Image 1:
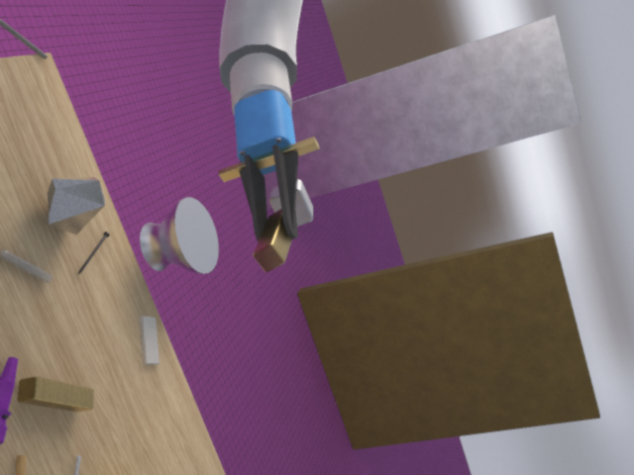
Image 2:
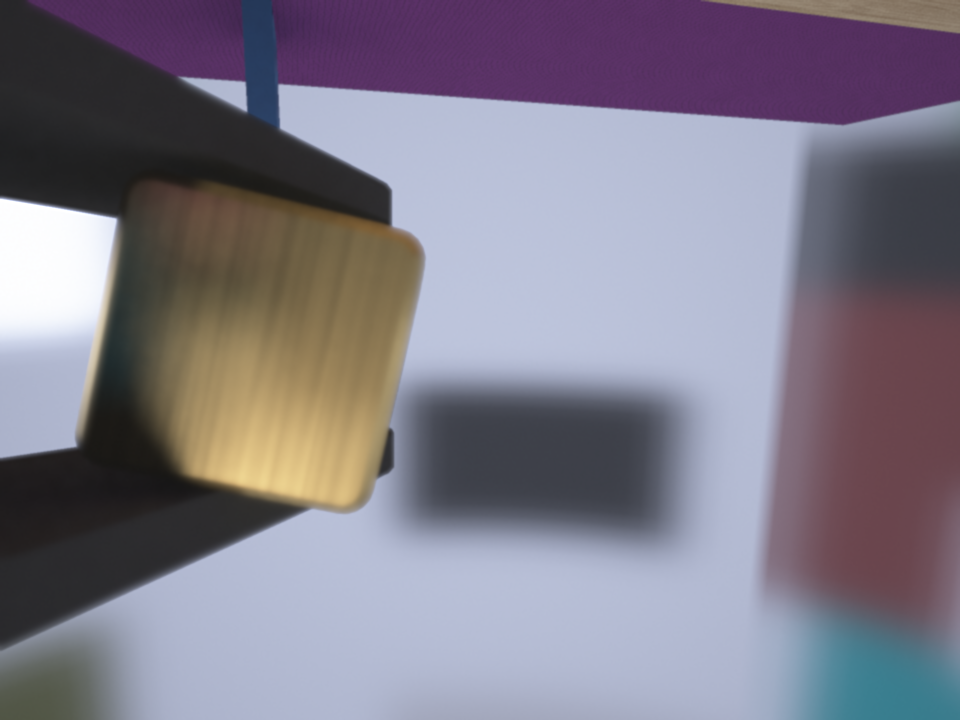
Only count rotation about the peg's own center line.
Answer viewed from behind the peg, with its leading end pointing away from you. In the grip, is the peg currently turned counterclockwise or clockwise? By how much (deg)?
13.2° clockwise
